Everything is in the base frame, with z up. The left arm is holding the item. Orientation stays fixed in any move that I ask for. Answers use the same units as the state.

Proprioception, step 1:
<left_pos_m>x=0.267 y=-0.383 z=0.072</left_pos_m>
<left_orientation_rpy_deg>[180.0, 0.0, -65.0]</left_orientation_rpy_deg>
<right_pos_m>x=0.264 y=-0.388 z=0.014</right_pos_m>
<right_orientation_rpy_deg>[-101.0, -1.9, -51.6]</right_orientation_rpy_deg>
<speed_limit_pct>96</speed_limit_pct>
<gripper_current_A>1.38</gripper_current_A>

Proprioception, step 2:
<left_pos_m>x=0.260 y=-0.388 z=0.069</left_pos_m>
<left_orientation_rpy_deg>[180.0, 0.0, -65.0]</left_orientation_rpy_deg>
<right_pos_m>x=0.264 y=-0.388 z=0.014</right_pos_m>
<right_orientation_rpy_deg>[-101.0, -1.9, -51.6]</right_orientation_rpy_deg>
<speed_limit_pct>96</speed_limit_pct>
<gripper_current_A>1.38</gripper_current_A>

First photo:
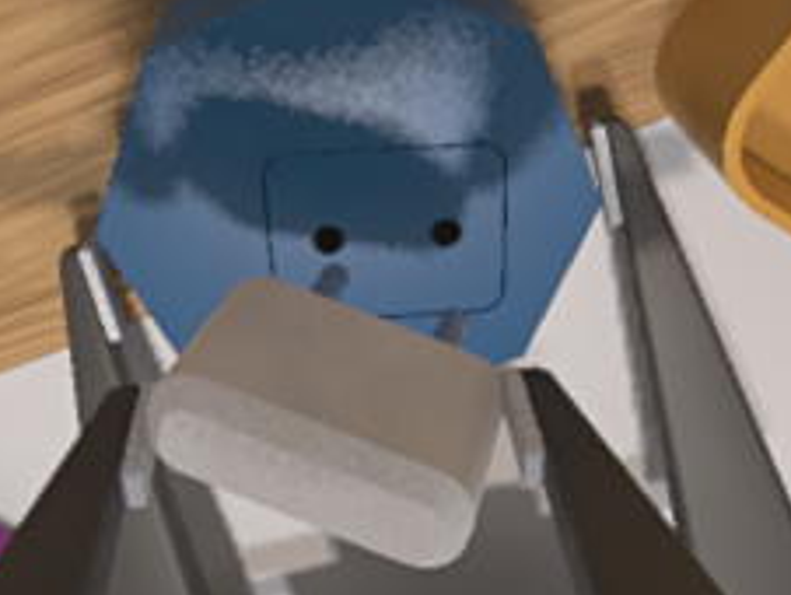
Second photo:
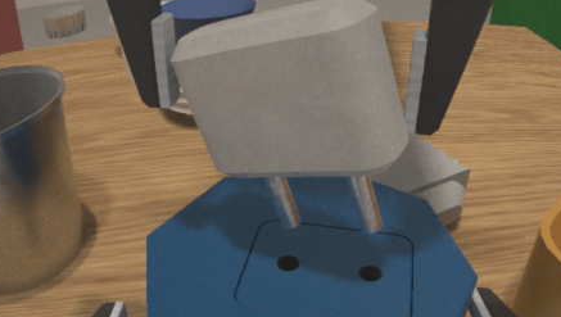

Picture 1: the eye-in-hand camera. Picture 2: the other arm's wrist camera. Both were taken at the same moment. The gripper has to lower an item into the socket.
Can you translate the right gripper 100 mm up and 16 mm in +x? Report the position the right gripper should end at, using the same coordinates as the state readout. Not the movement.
x=0.280 y=-0.388 z=0.114
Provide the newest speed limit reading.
96%
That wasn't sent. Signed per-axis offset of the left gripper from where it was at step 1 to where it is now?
x=-0.007 y=-0.005 z=-0.003
